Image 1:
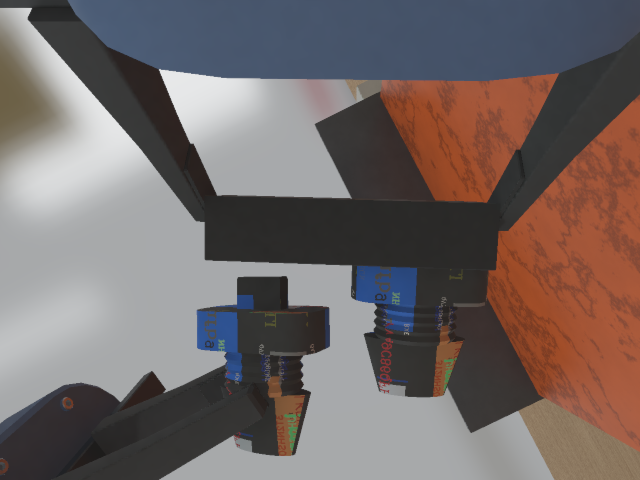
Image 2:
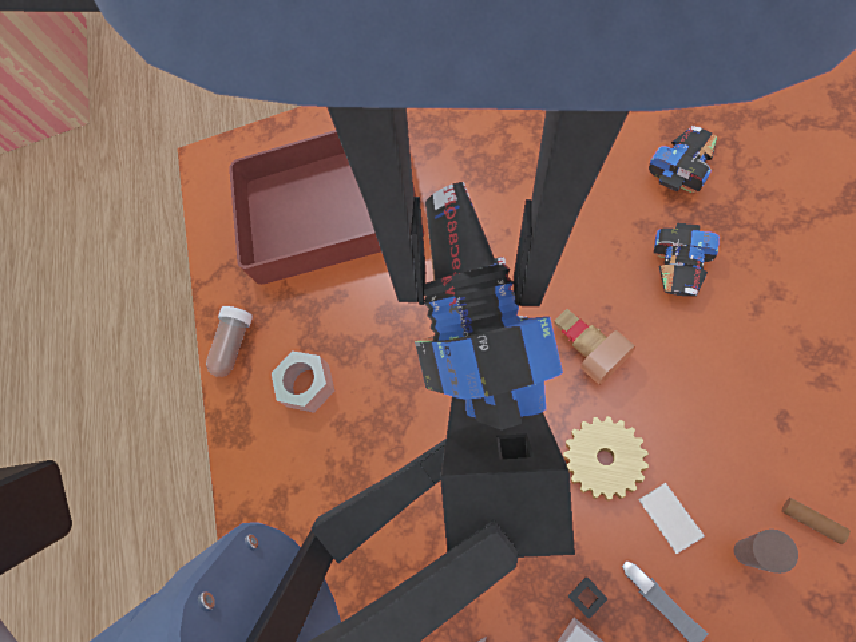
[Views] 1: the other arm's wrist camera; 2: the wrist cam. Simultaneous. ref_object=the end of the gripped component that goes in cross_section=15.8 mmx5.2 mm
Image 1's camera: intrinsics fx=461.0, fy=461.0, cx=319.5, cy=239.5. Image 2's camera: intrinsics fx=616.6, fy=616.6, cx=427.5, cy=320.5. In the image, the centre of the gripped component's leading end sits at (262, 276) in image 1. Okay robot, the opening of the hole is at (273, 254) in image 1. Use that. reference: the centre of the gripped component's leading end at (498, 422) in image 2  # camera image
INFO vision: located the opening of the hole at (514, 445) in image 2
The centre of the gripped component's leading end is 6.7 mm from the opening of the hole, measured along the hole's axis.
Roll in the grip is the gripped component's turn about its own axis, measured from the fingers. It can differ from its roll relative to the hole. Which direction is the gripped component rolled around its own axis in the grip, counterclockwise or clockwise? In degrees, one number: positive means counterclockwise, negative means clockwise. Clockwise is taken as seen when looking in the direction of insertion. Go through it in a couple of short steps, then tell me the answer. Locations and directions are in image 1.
Across its tip, its midline runs from (242, 276) to (282, 276)
Square in the fingers, that would run from (239, 277) to (285, 276)
So it's rolled about 20° counterclockwise
Answer: 20
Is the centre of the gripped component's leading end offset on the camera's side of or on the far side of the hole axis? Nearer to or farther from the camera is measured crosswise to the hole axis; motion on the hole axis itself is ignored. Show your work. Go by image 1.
Image 1: tip at (262, 276), hole at (273, 254)
Image 2: tip at (498, 422), hole at (514, 445)
Let g be the gap along the axis, d the offset away from image 1's camera, and s the offset to the right in image 1
s ≈ -3.6 mm
In image 1 it looks 7.0 mm out along the axis: 0.99 g - 0.14 d = 7.0
In image 2 it looks -3.1 mm across the axis (right is positive): 0.99 d + 0.13 s = -3.1
Solving: g = 6.7 mm, d = -2.7 mm
Answer: camera's side
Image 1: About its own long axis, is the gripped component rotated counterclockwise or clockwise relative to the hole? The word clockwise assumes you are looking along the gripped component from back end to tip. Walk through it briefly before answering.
Across its tip, its midline runs from (242, 276) to (282, 276)
Matched to the hole, that would run from (238, 277) to (285, 276)
So it's rolled about 20° counterclockwise
Answer: counterclockwise
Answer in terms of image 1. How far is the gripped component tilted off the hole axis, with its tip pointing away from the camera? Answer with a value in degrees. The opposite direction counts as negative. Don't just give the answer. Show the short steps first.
Tip at (262, 276)
50 mm back along its center line: (264, 435)
If it were straight, that would be at (260, 425)
The difference has a component of 12.6 px towards the camera
At about 1.6 px/mm, that's 12.6 / 1.6 = 7.9 mm
Its back end leans asin(7.9 / 50) = 9° that way, so its tip points away from the camera
Answer: 9
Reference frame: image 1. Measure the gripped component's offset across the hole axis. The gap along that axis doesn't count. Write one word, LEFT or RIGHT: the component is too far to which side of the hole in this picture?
LEFT
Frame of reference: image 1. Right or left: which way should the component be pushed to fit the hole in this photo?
It should be pushed to the right.
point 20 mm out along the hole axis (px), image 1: (272, 314)
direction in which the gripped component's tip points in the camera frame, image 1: [-0.02, -1.00, 0.05]
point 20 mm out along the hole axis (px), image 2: (507, 362)
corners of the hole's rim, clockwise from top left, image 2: (499, 436), (524, 434), (530, 456), (502, 458)
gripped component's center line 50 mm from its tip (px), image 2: (448, 212)
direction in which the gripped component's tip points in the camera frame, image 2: [0.23, 0.97, 0.03]
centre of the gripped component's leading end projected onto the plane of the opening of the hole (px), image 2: (500, 450)
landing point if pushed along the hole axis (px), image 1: (262, 255)
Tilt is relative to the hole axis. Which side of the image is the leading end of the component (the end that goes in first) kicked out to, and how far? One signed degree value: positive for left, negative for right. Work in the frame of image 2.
-9°
